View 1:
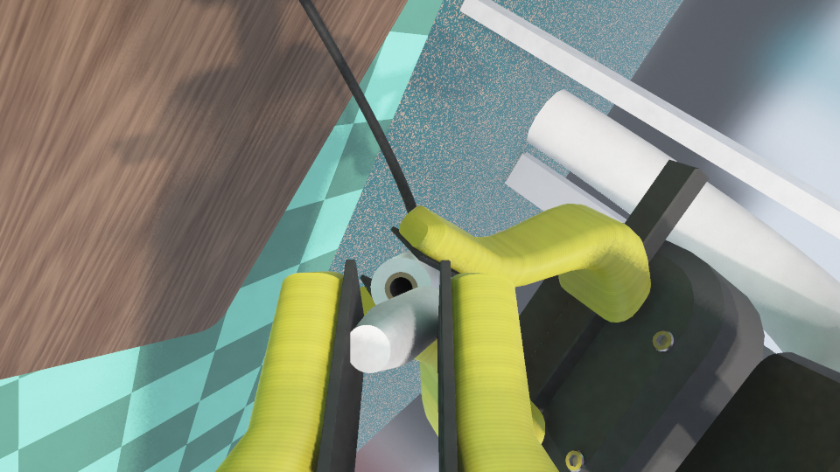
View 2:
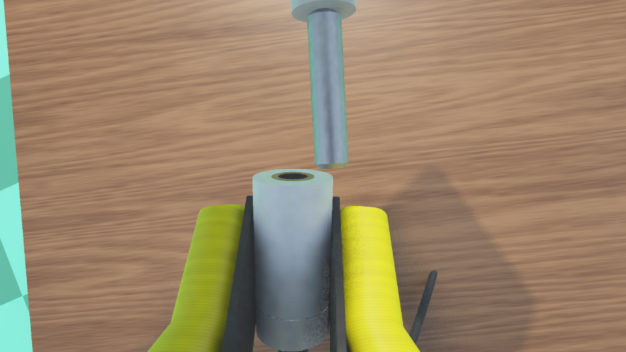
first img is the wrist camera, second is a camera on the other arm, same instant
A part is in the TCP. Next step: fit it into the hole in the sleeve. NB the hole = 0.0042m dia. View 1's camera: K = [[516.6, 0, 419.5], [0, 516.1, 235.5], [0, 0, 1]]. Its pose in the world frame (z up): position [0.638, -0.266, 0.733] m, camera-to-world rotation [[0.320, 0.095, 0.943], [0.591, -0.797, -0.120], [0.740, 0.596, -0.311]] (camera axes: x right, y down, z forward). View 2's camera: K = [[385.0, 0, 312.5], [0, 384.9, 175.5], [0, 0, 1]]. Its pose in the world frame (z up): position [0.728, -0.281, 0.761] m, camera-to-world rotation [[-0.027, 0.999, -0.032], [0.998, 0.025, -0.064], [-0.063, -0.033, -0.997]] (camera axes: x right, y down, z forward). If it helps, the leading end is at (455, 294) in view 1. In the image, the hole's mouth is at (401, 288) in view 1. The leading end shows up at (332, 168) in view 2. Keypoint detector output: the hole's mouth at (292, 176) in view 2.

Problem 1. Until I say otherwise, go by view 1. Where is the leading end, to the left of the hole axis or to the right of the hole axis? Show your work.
Leading end at (455, 294), hole at (401, 288)
Gap along the axis ≈ 2.9 mm
Pushed straight in, it lands at (456, 291)
Its miss has a component of 55.0 px to the right
Scale that way ≈ 5.53 px/mm
Offset = 55.0 / 5.53 = 9.9 mm
Answer: Right
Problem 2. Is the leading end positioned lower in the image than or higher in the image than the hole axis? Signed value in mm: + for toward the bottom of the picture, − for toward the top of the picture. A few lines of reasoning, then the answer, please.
Leading end at (455, 294), hole at (401, 288)
Gap along the axis ≈ 2.9 mm
Pushed straight in, it lands at (456, 291)
Its miss has a component of 2.1 px toward the bottom of the picture
Scale that way ≈ 5.52 px/mm
Offset = 2.1 / 5.52 = 0.4 mm
Answer: +0.4
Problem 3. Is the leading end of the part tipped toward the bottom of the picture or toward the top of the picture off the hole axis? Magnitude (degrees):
Down, 1°
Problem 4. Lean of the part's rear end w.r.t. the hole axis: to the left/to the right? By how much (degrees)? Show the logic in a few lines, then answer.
Leading end at (455, 294)
30 mm back along its center line: (398, 329)
If it were straight, that would be at (438, 337)
The difference has a component of 40.4 px to the left
At about 8.52 px/mm, that's 40.4 / 8.52 = 4.7 mm
Its rear end leans asin(4.7 / 30) = 9° that way, so its leading end points to the right
Answer: Left, 9°
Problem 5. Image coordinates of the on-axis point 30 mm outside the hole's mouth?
(360, 325)
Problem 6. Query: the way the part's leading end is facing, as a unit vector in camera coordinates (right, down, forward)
[0.29, -0.03, 0.96]
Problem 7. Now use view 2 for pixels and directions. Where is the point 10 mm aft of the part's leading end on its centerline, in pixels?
(327, 82)
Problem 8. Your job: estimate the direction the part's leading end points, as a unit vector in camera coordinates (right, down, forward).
[0.06, 1.00, 0.07]
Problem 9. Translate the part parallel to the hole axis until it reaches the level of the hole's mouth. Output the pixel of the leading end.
(331, 192)
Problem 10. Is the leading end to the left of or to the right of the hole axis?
Right
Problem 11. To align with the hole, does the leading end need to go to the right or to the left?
Left
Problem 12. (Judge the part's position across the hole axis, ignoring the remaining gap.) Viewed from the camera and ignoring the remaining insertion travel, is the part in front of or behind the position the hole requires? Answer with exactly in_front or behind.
in_front
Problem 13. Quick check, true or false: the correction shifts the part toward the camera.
False
